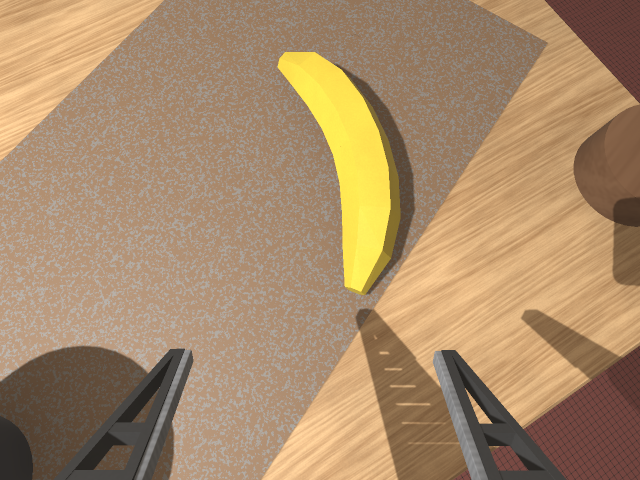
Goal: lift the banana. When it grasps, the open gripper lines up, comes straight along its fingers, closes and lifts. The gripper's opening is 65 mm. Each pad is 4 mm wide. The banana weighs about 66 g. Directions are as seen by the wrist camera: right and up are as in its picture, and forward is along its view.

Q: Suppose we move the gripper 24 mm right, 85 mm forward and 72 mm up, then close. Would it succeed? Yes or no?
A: No
